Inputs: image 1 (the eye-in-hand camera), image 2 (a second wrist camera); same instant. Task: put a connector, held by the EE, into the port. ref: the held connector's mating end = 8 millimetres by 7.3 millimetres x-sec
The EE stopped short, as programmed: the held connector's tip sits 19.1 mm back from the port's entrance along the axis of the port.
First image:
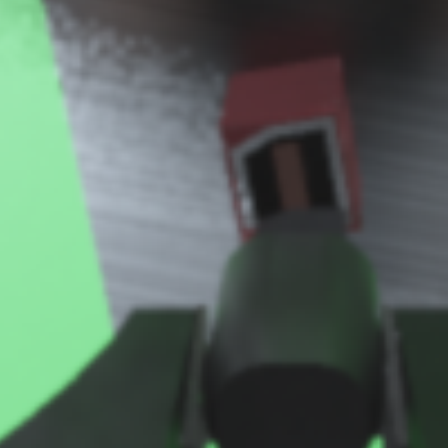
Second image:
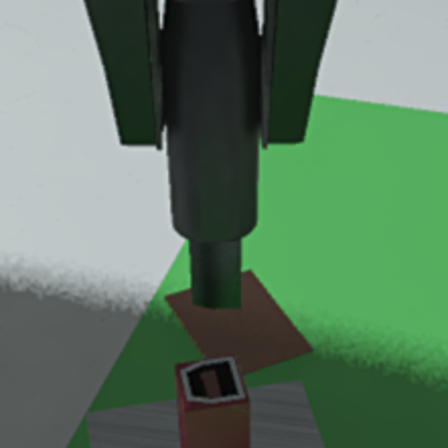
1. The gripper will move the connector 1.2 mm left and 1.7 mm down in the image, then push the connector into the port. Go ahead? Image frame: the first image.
Not yet. That move goes the wrong way. Roll the connector 10° counterclockwise, as seen from its tail end. Shift the connector 1.2 mm left and 1.7 mm up in the image. Then slide it straight in.
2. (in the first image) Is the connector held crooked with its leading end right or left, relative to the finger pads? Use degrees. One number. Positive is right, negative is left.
1
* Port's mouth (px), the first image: [290, 180]
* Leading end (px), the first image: [300, 255]
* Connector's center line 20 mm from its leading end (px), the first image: [297, 329]
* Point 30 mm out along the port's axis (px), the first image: [283, 272]
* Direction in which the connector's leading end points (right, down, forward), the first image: [0.02, -0.27, 0.96]
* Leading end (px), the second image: [216, 293]
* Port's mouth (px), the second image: [211, 381]
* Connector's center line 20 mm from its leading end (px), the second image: [213, 164]
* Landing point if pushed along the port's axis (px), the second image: [218, 388]
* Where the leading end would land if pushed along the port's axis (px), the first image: [303, 199]
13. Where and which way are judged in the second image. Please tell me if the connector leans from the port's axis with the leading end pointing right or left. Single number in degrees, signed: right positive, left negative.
0
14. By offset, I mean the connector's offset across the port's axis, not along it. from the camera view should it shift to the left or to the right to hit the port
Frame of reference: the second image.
to the left
